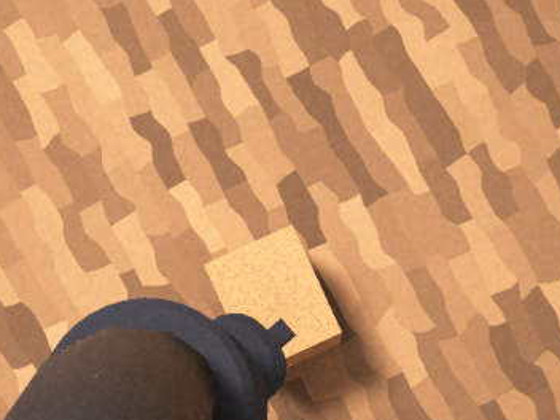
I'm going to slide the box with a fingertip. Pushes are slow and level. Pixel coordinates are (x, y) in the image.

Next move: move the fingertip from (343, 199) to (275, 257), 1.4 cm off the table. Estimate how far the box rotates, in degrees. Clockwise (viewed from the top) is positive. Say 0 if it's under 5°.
-24
